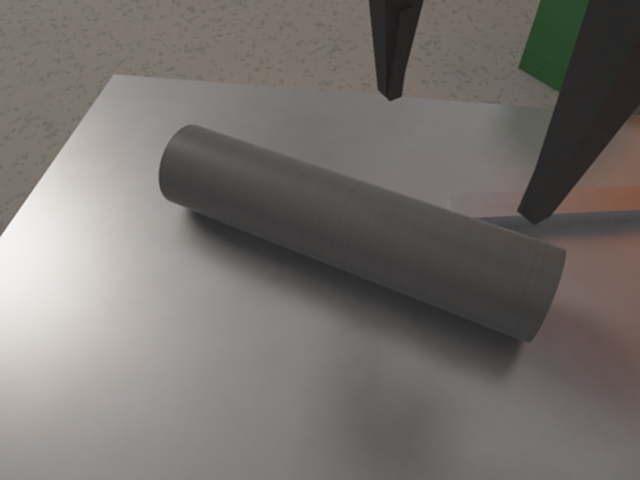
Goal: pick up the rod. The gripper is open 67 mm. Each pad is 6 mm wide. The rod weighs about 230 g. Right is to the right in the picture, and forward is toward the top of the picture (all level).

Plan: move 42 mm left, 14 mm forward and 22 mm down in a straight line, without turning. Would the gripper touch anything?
No.
